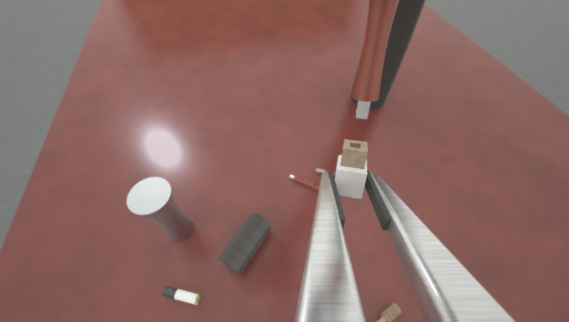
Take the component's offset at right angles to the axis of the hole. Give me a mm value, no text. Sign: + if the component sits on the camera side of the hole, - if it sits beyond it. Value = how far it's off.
11
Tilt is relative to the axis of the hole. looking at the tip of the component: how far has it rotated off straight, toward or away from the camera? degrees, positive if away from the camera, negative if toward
+4°
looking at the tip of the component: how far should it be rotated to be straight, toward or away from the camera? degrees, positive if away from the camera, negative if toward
-4°
